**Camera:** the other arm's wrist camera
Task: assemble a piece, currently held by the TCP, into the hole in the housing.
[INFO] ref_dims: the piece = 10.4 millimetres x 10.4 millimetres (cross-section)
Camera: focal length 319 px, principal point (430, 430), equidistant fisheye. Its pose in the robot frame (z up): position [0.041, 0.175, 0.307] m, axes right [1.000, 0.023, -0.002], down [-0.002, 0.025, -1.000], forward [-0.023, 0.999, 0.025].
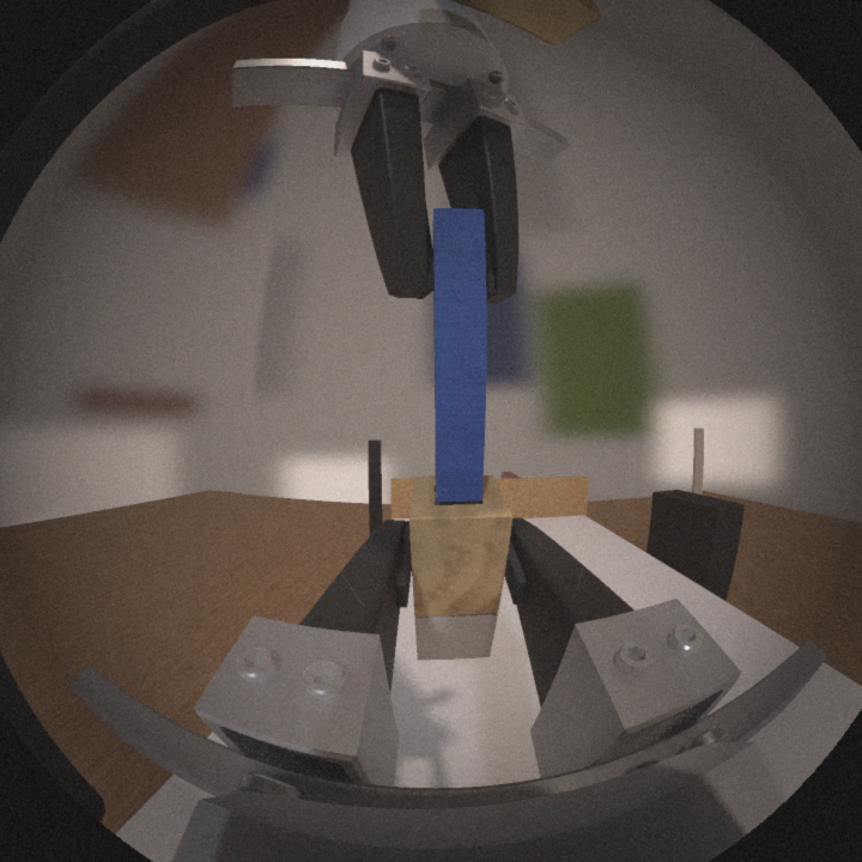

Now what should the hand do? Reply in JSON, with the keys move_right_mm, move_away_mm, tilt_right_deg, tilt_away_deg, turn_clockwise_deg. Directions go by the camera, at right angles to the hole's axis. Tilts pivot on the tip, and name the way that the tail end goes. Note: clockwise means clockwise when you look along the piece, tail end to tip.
{"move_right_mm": 0.0, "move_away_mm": -0.1, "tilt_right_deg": 0, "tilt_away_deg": 0, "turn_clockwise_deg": 0}
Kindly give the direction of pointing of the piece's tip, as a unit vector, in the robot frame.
[0.00, 0.29, -0.96]
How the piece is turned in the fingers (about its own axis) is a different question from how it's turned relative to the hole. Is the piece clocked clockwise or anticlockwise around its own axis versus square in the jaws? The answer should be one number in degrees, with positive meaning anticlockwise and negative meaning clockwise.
-26
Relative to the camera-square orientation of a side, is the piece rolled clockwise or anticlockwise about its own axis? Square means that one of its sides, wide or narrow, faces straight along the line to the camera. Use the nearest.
Anticlockwise
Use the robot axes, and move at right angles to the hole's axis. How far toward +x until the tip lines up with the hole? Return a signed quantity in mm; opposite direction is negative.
0.0
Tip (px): (457, 492)
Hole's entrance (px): (457, 493)
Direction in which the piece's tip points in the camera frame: [0.01, 0.96, 0.27]
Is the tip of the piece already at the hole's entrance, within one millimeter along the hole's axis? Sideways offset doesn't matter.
Yes
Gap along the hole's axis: 0.2 mm
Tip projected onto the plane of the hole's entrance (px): (457, 493)
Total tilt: 0 degrees
